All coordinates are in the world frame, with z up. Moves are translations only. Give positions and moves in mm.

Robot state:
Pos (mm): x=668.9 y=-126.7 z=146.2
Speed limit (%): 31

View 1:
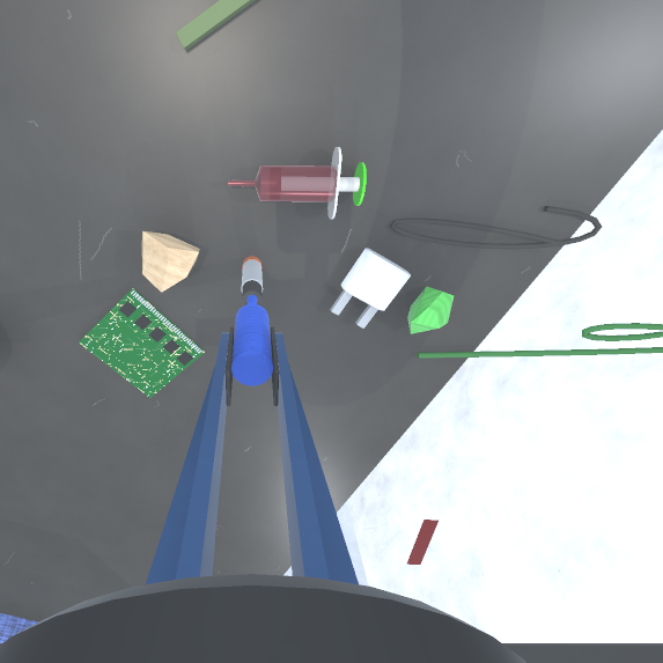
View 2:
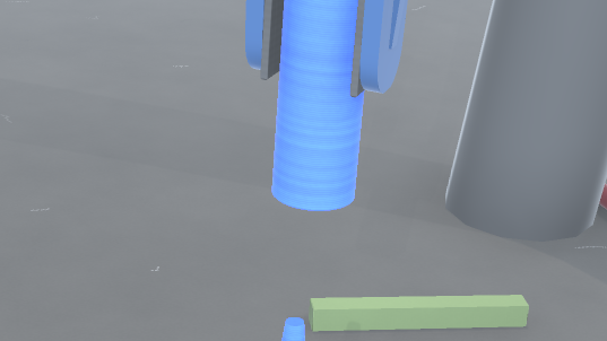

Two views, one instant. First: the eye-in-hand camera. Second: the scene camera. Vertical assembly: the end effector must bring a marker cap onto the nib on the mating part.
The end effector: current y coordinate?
-126.7
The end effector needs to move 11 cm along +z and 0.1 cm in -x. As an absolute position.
x=667.9 y=-126.7 z=256.2
